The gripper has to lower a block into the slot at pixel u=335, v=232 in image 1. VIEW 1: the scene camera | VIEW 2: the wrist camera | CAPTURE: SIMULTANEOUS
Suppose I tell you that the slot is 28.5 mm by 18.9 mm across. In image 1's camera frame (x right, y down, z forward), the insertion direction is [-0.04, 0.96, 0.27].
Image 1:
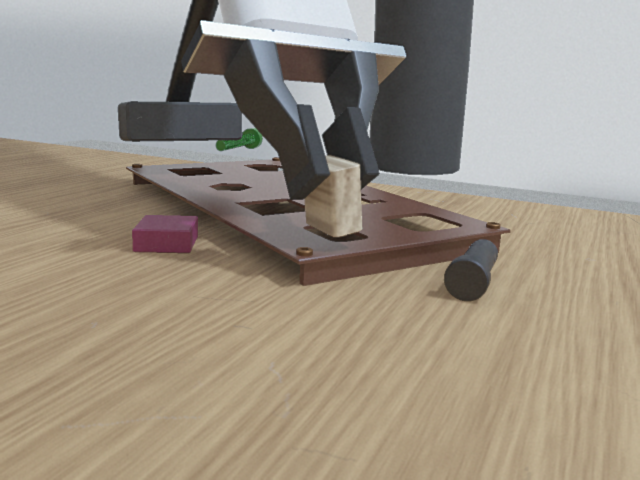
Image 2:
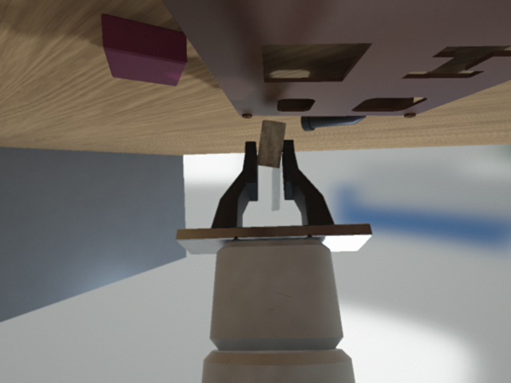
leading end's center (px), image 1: x=333, y=226
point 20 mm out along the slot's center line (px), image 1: x=337, y=185
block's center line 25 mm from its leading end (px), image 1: x=329, y=163
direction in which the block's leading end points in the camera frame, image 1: [0.06, 0.93, 0.35]
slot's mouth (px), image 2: x=294, y=105
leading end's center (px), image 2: x=274, y=124
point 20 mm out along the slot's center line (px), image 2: x=294, y=143
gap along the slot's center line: 7.1 mm
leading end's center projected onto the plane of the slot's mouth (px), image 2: x=274, y=112
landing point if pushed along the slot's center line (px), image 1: x=332, y=244

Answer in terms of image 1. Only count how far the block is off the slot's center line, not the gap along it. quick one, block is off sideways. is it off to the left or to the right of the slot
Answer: to the left

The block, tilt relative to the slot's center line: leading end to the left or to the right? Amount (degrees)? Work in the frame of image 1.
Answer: right, 6°

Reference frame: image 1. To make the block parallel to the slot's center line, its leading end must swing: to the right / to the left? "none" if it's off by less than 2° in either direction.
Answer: left

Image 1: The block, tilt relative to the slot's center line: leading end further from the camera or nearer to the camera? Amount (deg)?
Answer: further, 5°

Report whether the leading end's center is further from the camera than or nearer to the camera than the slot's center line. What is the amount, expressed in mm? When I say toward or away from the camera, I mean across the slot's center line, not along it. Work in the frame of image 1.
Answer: nearer, 18.3 mm

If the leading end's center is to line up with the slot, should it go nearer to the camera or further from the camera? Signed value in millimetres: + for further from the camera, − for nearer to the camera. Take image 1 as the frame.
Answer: 18.3
